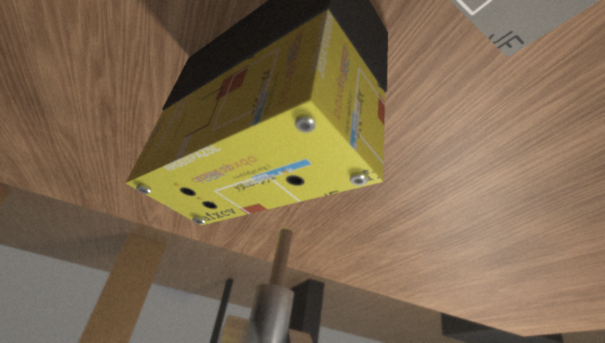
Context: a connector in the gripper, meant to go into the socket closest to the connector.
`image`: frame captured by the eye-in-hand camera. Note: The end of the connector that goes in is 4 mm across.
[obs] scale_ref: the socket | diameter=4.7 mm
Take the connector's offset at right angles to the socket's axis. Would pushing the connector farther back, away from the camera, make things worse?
No
